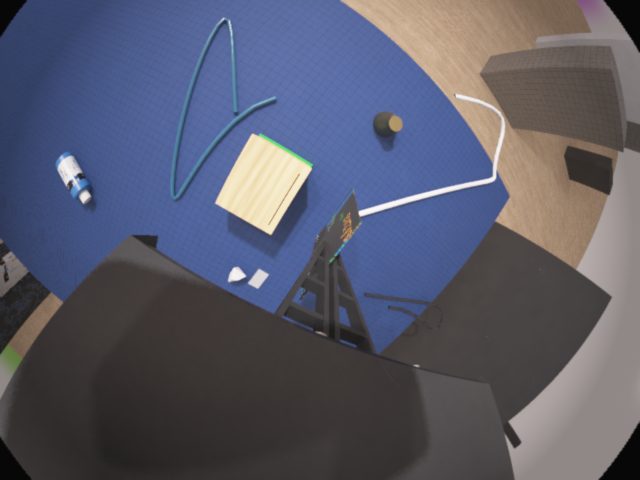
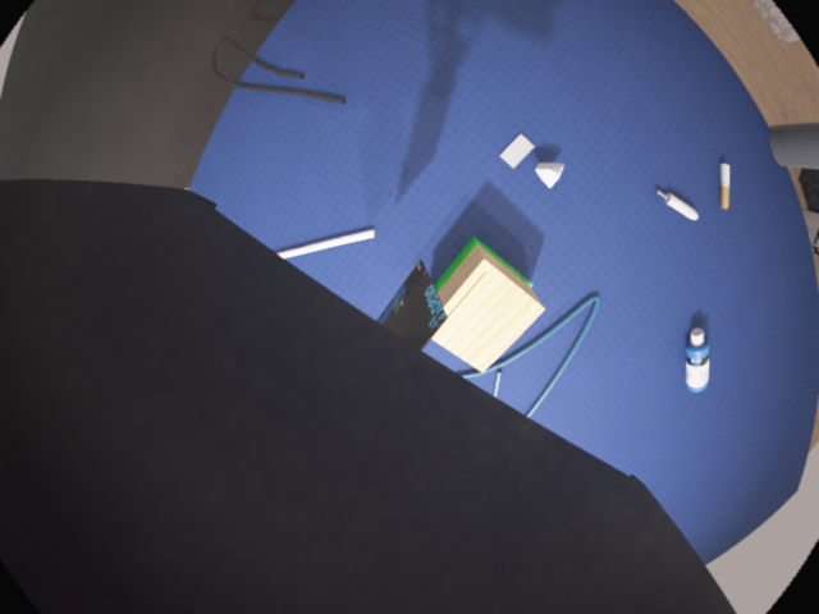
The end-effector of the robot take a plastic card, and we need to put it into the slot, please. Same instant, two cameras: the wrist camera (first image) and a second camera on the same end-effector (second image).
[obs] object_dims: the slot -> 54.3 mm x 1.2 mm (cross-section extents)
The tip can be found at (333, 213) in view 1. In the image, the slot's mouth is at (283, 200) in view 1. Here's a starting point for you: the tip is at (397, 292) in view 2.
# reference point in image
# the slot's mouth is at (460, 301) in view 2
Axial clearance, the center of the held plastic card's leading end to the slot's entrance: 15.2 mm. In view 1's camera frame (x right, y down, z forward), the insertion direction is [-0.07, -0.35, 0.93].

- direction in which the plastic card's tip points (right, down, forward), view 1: [0.11, -0.39, 0.92]
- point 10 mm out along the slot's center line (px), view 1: (282, 202)
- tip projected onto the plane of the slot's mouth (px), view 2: (400, 284)
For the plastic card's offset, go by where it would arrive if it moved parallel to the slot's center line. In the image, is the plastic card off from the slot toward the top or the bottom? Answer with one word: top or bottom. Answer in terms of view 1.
bottom
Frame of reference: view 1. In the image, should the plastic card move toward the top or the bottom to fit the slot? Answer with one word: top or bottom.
top
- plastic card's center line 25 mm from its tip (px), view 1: (332, 224)
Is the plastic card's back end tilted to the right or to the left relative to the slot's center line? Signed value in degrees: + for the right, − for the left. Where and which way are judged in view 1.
-10.5
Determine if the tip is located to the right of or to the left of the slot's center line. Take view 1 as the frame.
right
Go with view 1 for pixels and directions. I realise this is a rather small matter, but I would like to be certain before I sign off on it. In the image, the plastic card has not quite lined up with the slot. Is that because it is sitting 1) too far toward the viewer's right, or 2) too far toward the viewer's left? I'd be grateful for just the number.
1
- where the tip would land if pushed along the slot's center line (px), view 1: (331, 209)
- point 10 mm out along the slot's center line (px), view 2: (460, 307)
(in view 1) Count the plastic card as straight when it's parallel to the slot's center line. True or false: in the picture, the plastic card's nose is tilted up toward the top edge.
True
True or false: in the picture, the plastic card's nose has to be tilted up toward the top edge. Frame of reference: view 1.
False
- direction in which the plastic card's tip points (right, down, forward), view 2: [-0.05, -0.38, 0.92]
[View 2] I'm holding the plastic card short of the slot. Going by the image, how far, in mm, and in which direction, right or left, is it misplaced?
42.7 mm, left
